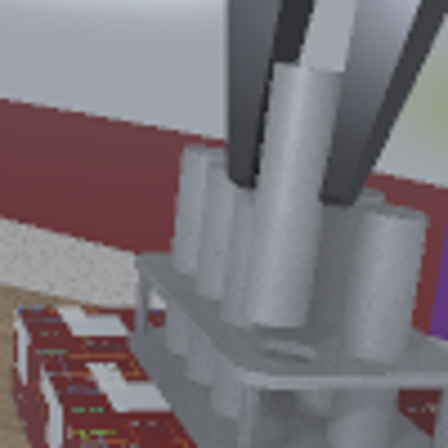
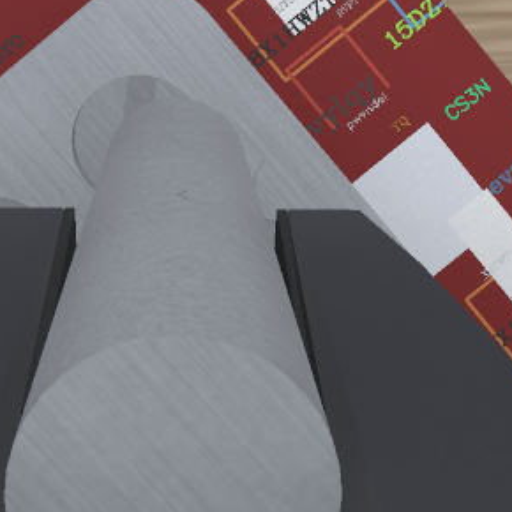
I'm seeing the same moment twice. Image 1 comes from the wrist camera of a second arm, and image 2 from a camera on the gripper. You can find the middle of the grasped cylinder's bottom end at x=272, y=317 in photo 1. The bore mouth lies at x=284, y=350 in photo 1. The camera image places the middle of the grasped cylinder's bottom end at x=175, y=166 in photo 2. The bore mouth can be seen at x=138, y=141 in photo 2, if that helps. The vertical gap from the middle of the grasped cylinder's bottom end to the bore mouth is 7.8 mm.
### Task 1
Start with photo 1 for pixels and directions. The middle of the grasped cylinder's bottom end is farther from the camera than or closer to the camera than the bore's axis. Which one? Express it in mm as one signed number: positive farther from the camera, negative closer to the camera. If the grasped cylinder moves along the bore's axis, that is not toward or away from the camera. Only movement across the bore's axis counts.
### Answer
+4
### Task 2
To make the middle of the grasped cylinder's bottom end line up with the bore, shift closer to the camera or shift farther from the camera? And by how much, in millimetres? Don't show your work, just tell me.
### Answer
4 mm closer
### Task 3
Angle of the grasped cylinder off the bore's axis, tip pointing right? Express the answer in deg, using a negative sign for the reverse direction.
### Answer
-1
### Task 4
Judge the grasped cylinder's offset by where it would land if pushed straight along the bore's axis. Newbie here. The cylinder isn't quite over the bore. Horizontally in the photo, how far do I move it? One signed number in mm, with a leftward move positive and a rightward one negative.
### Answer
-5 mm
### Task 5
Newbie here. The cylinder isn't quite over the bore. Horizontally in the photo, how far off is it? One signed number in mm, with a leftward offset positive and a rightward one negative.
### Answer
+5 mm
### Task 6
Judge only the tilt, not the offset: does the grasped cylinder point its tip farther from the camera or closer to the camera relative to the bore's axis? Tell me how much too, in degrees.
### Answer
3° closer
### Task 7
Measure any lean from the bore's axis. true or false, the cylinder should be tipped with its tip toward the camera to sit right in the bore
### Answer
false
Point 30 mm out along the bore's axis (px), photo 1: x=299, y=245
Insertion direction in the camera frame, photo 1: [-0.11, 0.94, 0.33]
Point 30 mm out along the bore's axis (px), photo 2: x=125, y=189
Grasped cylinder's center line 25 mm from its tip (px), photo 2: x=175, y=229
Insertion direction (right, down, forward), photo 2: [-0.02, -0.06, 1.00]
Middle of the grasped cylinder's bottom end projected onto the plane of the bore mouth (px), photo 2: x=175, y=155
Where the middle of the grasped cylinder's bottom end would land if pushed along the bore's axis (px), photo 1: x=269, y=344
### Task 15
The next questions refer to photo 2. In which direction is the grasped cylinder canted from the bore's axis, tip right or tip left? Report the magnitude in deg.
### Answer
0°
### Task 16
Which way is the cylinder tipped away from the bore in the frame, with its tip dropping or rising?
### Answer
rising
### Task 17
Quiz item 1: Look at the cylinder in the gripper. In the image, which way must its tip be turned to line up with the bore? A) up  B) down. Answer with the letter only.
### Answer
B
